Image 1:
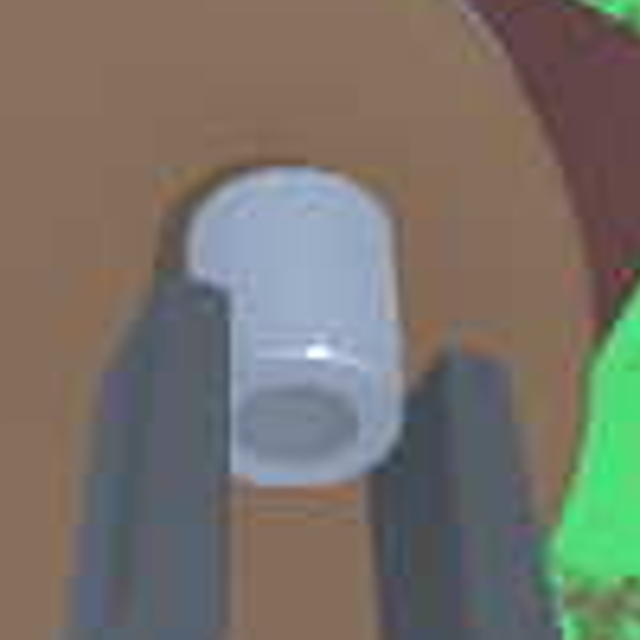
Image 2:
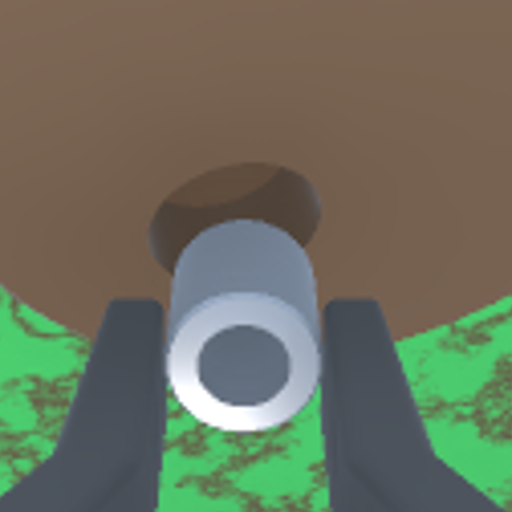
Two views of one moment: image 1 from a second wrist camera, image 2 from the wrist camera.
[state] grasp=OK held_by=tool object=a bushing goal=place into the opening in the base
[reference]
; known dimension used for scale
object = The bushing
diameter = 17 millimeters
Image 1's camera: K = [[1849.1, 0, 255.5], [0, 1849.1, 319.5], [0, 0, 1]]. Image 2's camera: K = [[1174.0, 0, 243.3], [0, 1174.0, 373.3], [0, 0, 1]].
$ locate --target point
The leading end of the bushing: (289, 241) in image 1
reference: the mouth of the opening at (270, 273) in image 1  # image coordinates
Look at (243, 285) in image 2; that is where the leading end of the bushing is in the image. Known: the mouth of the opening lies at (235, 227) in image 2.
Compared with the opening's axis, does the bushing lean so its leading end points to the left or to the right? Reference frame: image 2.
right
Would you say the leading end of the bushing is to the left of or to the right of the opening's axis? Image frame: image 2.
left
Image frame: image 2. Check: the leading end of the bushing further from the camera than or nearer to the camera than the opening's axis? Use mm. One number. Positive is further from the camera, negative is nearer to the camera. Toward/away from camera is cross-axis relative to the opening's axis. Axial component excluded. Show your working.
Image 2: leading end at (243, 285), opening at (235, 227)
Image 1: leading end at (289, 241), opening at (270, 273)
Let g be the gap along the axis, d the offset away from image 2's camera, and s the offset to the right in image 2
s ≈ -0.9 mm
In image 2 it looks 7.0 mm out along the axis: 0.76 g + 0.65 d = 7.0
In image 1 it looks -2.8 mm out along the axis: 0.31 g - 0.95 d - 0.1 s = -2.8
Solving: g = 5.2 mm, d = 4.7 mm
=> 4.7
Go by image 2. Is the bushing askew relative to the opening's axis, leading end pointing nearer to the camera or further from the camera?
further
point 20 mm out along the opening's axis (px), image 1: (265, 351)
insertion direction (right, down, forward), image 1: [0.03, -0.33, 0.94]
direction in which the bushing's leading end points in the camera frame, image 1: [-0.01, -0.74, 0.67]
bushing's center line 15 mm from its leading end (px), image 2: (243, 344)
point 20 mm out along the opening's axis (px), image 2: (273, 361)
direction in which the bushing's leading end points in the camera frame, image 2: [0.00, -0.49, 0.87]
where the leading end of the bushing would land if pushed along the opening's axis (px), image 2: (234, 253)
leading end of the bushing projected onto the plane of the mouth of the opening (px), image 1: (289, 224)
